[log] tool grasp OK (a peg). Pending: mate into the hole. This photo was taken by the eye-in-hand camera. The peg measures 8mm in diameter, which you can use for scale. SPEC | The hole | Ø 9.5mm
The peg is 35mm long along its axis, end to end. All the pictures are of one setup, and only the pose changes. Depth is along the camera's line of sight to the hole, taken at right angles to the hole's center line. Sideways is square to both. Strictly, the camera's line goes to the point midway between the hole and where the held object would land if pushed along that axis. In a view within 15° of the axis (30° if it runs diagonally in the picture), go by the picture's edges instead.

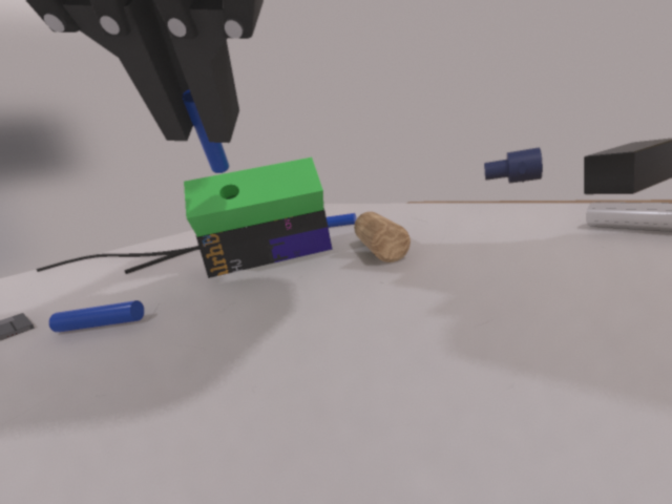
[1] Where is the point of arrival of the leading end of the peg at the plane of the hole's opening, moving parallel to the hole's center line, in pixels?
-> [229, 191]

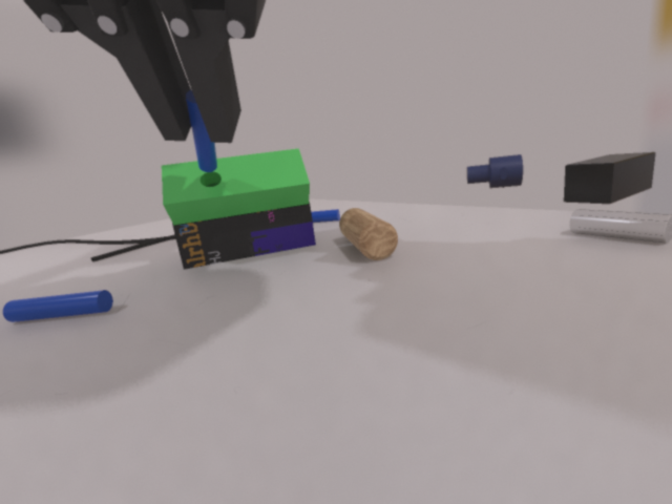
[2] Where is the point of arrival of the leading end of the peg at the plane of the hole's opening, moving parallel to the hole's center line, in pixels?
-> [211, 177]

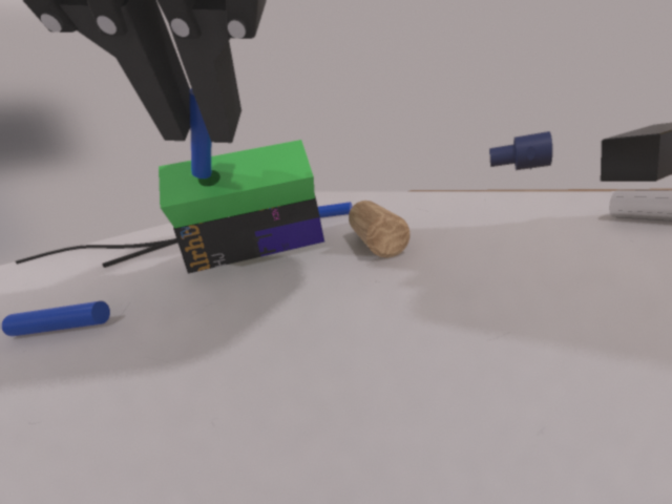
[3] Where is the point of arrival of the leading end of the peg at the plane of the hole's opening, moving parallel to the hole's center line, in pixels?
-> [202, 175]

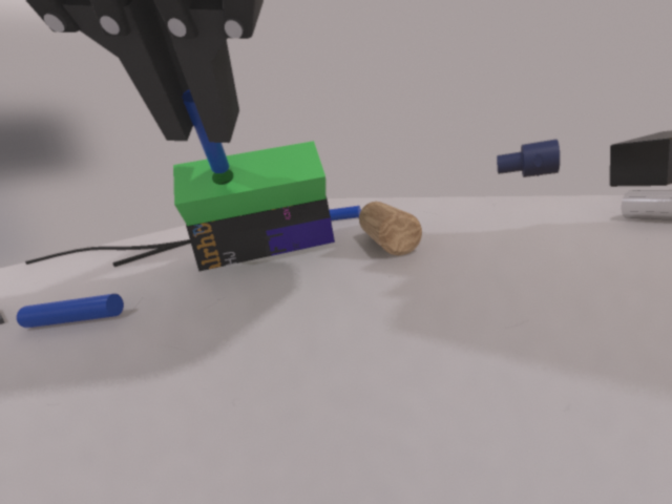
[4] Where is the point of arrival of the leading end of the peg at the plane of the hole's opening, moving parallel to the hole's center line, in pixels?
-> [221, 169]

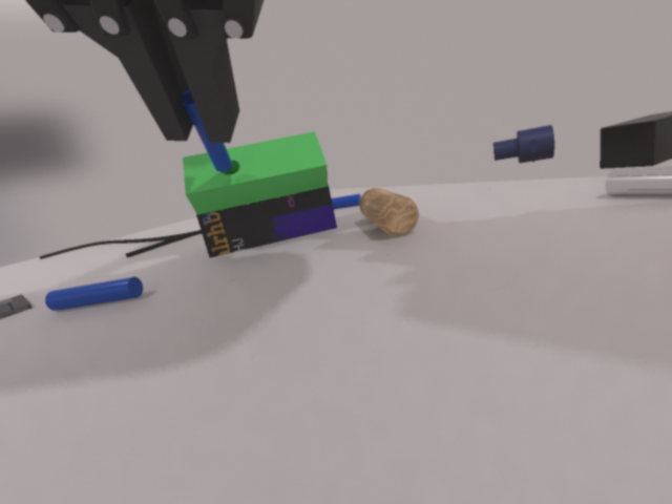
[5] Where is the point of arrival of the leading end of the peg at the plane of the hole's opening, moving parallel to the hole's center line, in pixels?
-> [227, 174]

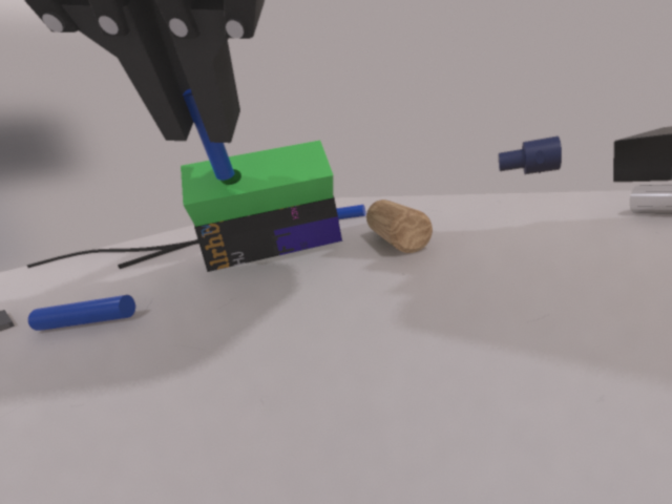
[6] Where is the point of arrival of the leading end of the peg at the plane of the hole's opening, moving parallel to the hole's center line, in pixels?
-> [226, 178]

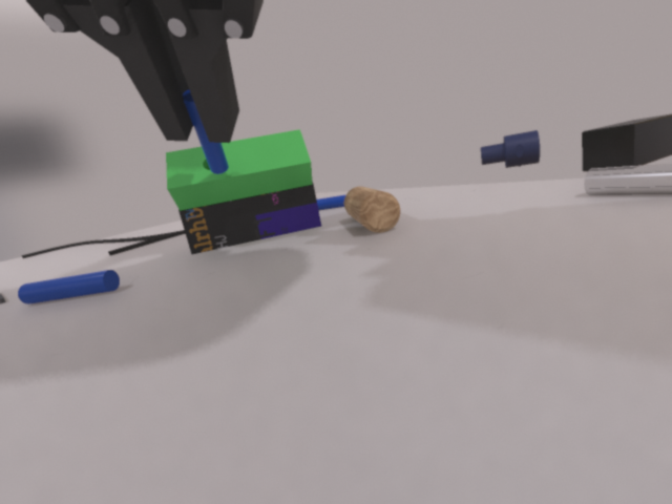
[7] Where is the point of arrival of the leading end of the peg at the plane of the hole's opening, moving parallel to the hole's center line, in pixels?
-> [222, 174]

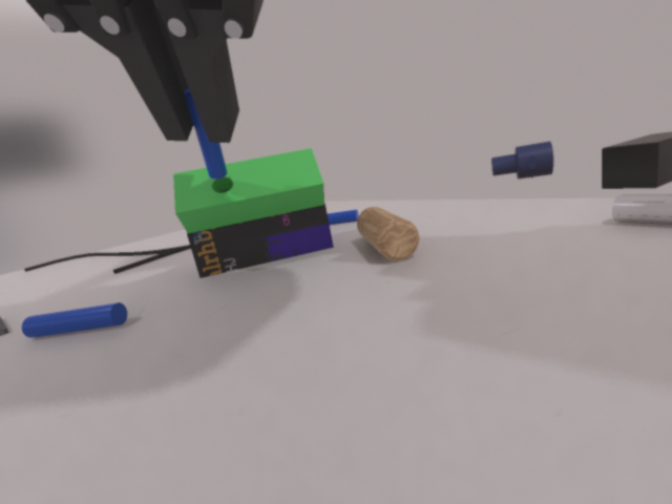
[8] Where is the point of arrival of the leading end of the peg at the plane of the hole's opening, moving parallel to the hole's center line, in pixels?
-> [221, 182]
